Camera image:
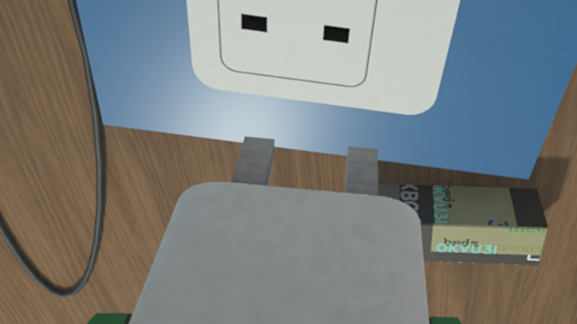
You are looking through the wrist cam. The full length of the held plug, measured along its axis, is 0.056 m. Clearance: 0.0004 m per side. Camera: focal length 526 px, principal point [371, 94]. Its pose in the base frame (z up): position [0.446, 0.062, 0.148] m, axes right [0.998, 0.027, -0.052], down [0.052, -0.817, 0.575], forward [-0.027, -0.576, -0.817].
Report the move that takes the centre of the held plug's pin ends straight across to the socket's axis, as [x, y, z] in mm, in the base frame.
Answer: [-9.6, 8.1, 0.0]
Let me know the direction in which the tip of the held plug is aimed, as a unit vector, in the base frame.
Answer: [-0.05, 0.03, -1.00]
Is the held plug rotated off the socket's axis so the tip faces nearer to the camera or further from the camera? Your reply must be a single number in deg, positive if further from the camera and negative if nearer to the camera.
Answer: -1
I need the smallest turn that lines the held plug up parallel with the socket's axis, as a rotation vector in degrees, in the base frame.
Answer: [-2, -3, 0]
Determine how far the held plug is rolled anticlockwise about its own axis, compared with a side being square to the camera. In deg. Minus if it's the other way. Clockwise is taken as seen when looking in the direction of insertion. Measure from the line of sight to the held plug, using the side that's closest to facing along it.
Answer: 3
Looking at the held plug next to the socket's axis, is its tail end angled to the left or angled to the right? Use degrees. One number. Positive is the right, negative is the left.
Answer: 3
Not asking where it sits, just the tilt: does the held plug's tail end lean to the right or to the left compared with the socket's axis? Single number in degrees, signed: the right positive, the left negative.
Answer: 3
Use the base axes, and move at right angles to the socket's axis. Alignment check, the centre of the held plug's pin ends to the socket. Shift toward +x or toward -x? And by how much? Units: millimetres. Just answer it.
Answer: -x, 10 mm
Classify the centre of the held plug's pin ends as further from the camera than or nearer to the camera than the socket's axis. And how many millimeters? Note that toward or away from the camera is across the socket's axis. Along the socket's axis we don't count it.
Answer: further, 5 mm
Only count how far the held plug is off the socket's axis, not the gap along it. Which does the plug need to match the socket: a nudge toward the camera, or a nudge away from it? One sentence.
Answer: It needs a nudge toward the camera.
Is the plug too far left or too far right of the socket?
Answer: right
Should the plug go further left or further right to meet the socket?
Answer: left
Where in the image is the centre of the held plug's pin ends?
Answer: [311, 147]
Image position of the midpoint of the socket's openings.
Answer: [295, 28]
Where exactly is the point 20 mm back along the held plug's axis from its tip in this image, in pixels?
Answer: [301, 221]
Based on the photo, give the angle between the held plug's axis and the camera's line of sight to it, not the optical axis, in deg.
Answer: 43 deg
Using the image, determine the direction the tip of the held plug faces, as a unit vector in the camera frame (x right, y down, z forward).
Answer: [0.01, -0.60, 0.80]
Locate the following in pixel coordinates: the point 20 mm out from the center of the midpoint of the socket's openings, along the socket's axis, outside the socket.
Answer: [280, 68]
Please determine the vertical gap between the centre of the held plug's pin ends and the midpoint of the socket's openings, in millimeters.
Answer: 38 mm
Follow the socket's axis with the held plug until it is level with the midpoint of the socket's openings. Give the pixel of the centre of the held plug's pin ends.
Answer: [331, 56]
